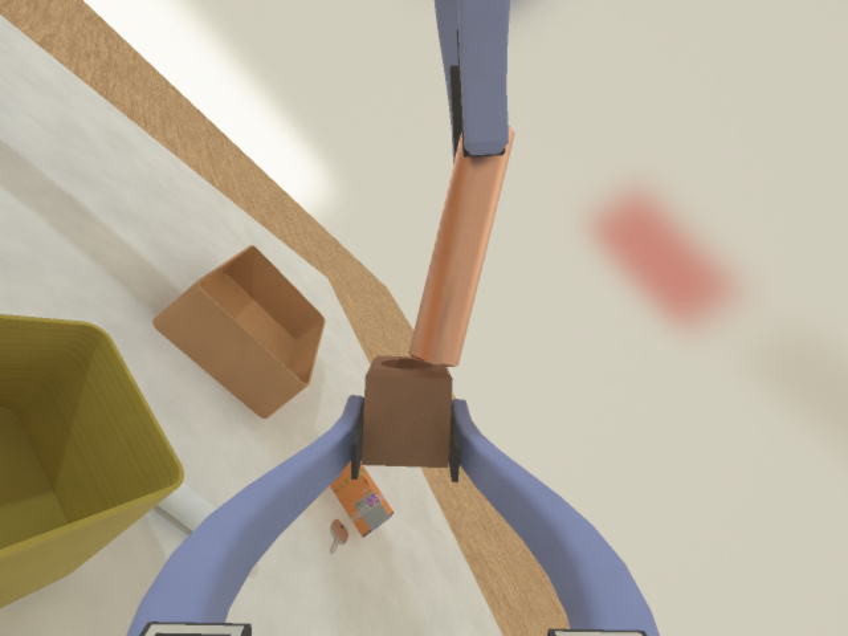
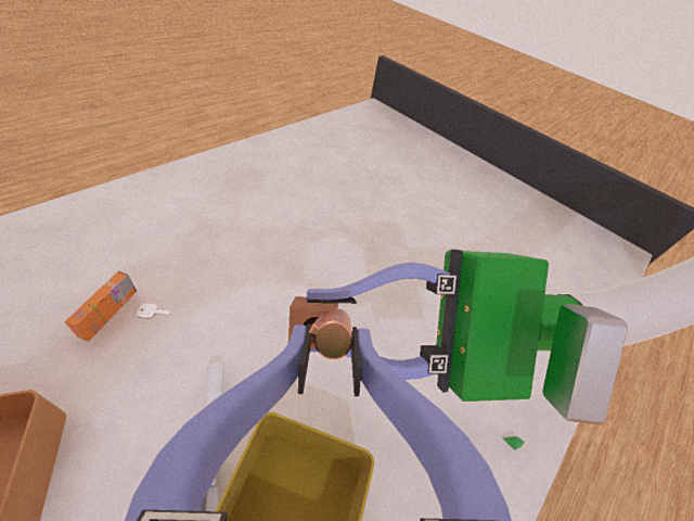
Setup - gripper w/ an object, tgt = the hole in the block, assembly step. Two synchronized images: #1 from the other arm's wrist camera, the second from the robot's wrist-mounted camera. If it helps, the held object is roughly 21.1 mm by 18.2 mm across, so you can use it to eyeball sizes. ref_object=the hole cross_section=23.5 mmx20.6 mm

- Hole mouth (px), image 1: [407, 364]
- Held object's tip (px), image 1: [433, 360]
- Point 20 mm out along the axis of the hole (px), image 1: [409, 313]
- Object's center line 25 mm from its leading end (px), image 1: [449, 291]
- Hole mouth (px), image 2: [315, 330]
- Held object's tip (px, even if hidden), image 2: [337, 321]
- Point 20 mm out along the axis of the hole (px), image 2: [313, 340]
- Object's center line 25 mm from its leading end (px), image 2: [336, 325]
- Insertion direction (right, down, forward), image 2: [-0.02, -0.12, 0.99]
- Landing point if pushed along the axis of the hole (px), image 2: [337, 319]
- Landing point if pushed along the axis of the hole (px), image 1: [432, 373]
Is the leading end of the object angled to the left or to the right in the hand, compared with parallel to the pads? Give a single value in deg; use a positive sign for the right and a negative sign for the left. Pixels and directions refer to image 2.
+2
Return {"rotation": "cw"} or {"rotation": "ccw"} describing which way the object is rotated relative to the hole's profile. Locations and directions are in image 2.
{"rotation": "cw"}
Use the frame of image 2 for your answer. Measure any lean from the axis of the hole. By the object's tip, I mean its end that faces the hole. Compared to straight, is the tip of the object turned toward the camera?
No
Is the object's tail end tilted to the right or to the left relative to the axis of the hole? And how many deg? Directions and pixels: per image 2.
2° left
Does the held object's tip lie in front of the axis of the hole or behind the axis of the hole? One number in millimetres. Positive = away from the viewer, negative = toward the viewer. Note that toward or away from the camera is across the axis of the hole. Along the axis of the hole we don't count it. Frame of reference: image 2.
-10
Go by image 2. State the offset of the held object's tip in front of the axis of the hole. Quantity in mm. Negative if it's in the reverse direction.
+10
